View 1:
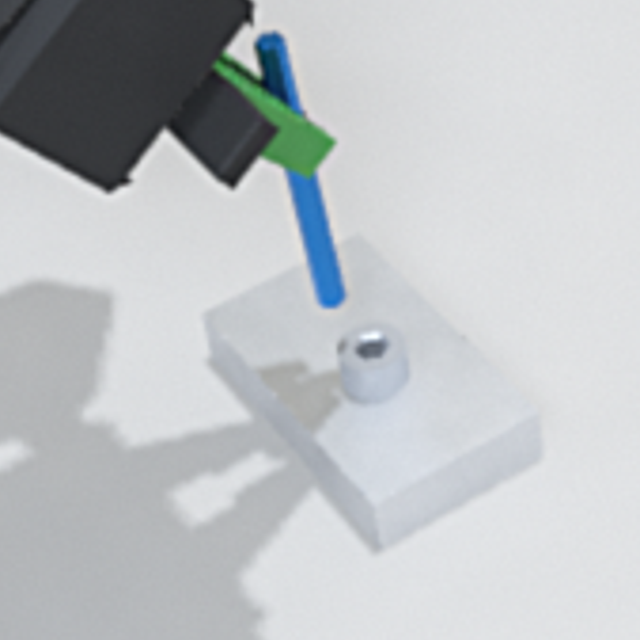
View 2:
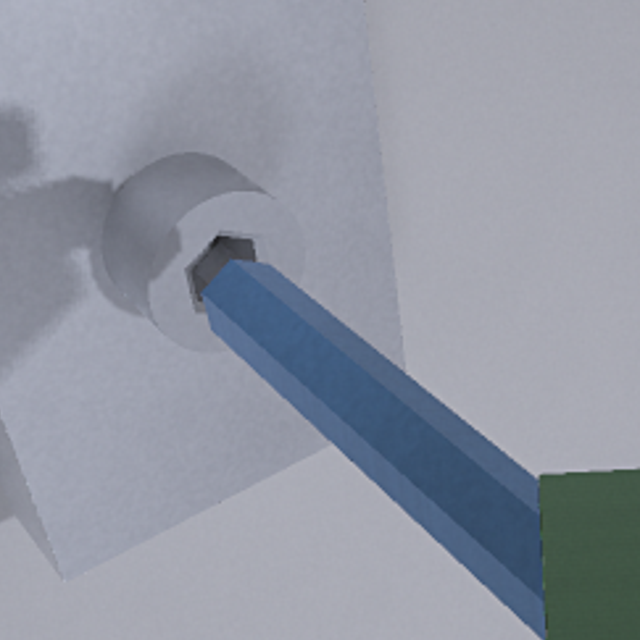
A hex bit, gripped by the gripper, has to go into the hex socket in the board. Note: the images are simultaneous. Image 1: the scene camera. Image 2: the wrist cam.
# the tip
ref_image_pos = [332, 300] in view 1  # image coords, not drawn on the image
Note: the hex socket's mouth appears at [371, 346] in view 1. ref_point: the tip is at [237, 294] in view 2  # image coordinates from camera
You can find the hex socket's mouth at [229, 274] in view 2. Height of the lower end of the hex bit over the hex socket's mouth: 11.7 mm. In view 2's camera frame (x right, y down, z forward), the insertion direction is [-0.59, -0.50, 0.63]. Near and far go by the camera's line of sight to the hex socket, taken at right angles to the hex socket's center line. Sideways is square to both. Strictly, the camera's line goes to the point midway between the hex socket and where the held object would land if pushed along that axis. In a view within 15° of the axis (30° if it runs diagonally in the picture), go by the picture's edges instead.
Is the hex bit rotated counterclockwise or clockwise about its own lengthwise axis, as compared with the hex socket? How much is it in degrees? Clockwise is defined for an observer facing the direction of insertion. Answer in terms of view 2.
0 degrees
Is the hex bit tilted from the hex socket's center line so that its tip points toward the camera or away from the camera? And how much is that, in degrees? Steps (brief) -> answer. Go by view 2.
If it were straight, the hex bit would be seen about 40° from end-on
It's seen about 36° from end-on
Its rear end leans 40 - 36 = 4° toward the camera, so its tip points away from the camera
So: Away, 4 degrees
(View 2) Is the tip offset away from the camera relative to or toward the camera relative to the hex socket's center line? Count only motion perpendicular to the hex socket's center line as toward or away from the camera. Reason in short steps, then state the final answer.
View 2: tip at [237, 294], hex socket at [229, 274]
View 1: tip at [332, 300], hex socket at [371, 346]
Let g be the gap along the axis, d the offset away from view 2's camera, and s the offset downward in view 2
s ≈ 0.8 mm
In view 2 it looks 1.4 mm out along the axis: 0.63 g + 0.78 d = 1.4
In view 1 it looks 10.9 mm out along the axis: 0.73 g - 0.37 d - 0.57 s = 10.9
Solving: g = 11.7 mm, d = -7.6 mm
So: Toward
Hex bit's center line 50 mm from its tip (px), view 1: [287, 116]
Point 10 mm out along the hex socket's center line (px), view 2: [291, 326]
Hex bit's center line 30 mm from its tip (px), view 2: [466, 493]
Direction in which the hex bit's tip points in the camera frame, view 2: [-0.56, -0.47, 0.68]
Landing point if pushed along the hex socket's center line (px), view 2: [165, 232]
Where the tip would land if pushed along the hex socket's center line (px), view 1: [338, 340]
